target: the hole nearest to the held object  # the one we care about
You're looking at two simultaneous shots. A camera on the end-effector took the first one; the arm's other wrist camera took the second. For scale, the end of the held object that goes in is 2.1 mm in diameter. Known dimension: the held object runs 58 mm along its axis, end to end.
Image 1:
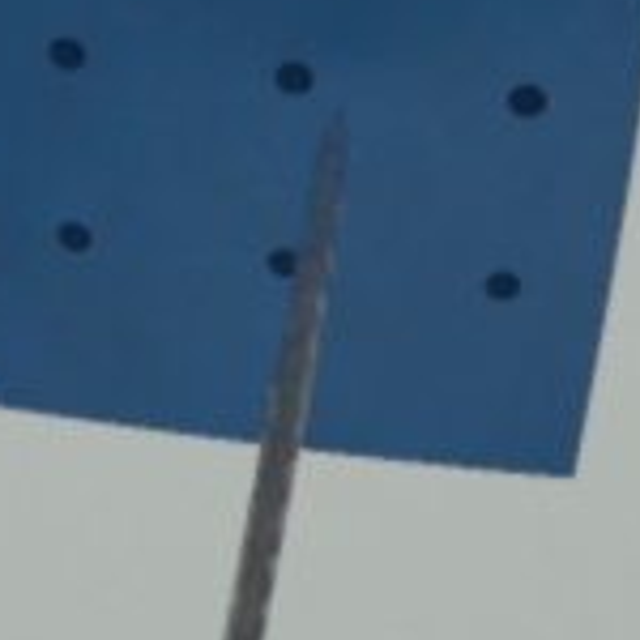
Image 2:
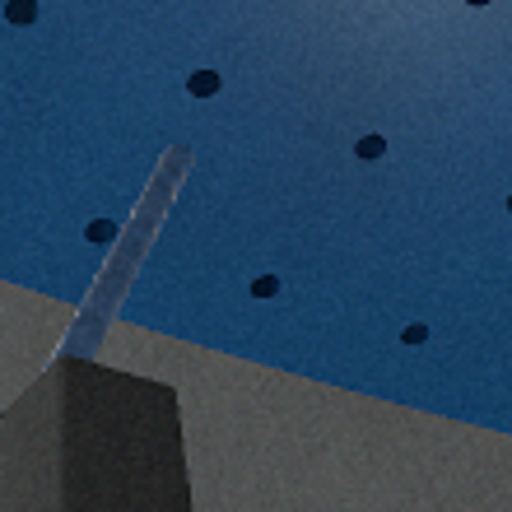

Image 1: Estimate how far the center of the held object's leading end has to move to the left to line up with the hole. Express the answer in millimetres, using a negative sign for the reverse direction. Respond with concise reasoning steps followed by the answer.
Tip at [341, 107], hole at [294, 78]
Gap along the axis ≈ 2.7 mm
Pushed straight in, it lands at [346, 83]
Its miss has a component of 52.4 px to the right
Scale that way ≈ 16.6 px/mm
Offset = 52.4 / 16.6 = 3.2 mm
Final answer: 3.2
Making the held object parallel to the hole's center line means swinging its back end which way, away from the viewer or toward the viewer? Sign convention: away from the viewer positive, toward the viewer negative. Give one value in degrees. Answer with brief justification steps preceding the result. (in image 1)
If it were straight, the held object would be seen about 33° from end-on
It's seen about 58° from end-on
Its back end leans 58 - 33 = 25° away from the viewer, so its tip points toward the viewer
Final answer: -25
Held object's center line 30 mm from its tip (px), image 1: [251, 597]
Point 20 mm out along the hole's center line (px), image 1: [239, 280]
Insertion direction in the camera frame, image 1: [0.19, -0.43, 0.88]
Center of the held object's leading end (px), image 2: [186, 141]
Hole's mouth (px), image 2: [204, 83]
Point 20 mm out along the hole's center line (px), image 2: [264, 271]
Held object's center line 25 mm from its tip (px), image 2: [97, 312]
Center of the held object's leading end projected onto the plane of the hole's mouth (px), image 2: [180, 118]
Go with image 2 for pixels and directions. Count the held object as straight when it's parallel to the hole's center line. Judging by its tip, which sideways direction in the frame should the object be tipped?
Left
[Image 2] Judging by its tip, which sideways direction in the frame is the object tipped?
Right
